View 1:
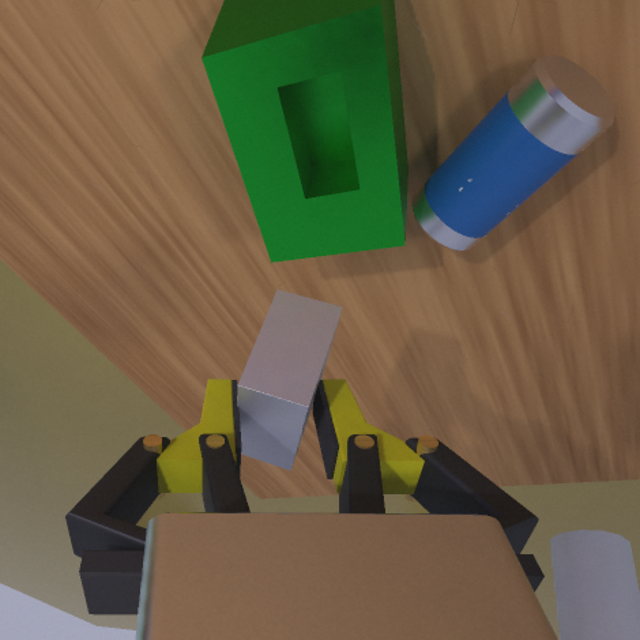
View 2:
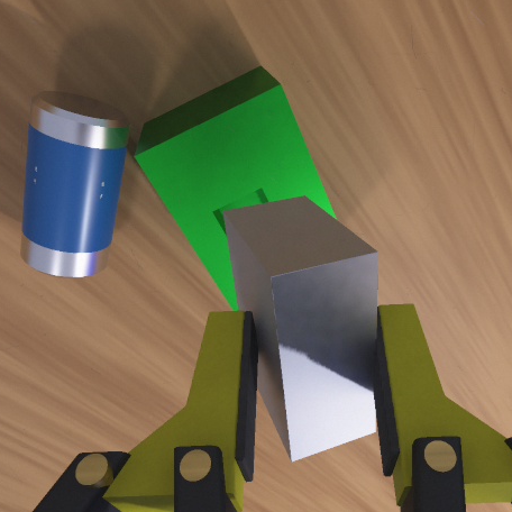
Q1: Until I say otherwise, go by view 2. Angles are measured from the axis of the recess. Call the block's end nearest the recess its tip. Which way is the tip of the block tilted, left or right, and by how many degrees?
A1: Left, 10 degrees

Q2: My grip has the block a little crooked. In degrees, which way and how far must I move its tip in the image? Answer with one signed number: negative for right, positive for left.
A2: -10°

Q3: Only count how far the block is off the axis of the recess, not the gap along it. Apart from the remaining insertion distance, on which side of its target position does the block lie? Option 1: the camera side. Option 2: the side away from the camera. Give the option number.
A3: 1

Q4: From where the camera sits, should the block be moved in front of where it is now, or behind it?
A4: behind

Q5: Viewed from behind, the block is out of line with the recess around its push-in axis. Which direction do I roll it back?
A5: Counterclockwise
